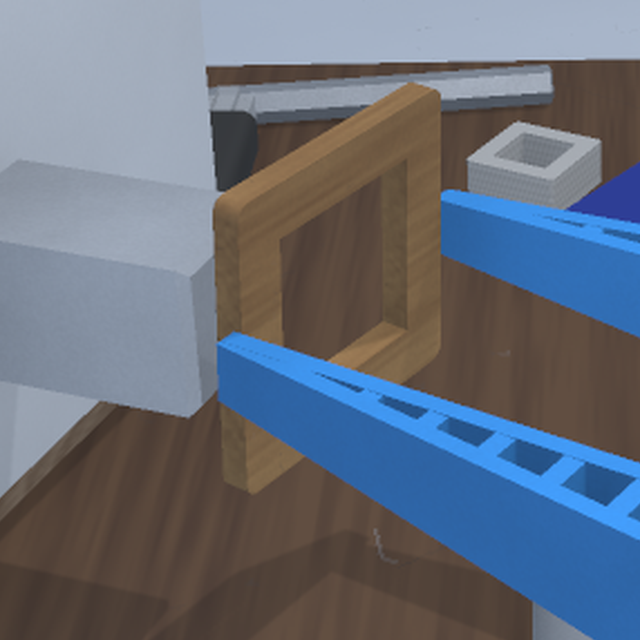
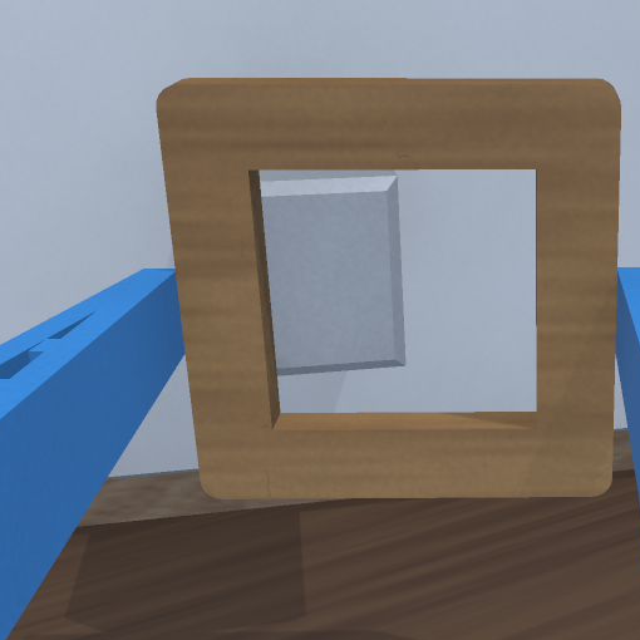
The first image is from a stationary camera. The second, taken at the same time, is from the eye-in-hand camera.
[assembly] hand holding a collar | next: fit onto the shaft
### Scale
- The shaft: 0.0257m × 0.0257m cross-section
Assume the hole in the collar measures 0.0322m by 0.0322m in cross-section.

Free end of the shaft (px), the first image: (231, 307)
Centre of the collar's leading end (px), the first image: (321, 277)
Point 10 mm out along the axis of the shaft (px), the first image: (288, 317)
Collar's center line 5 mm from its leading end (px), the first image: (346, 286)
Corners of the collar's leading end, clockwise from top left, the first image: (210, 199), (415, 76), (416, 344), (222, 488)
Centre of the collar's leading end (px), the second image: (403, 291)
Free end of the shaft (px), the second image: (302, 282)
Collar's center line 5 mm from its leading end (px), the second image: (398, 304)
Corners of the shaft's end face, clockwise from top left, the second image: (201, 199), (386, 190), (394, 359), (218, 373)
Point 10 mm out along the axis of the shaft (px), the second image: (304, 304)
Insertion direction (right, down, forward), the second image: [-0.23, -0.30, 0.93]
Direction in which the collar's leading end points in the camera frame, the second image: [-0.02, -0.36, 0.93]
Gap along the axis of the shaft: 10.0 mm
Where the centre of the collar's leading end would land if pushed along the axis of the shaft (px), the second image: (394, 270)
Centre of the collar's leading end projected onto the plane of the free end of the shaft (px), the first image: (265, 268)
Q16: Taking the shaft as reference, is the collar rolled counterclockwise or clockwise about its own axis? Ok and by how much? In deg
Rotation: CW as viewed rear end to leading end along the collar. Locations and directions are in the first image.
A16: 0.0°
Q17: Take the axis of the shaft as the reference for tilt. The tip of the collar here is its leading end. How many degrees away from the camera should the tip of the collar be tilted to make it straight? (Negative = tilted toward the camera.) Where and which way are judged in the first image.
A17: -8.8°
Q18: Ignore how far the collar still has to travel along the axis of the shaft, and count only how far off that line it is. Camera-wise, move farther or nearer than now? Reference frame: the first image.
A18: Nearer
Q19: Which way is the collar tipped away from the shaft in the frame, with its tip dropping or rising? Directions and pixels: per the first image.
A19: rising
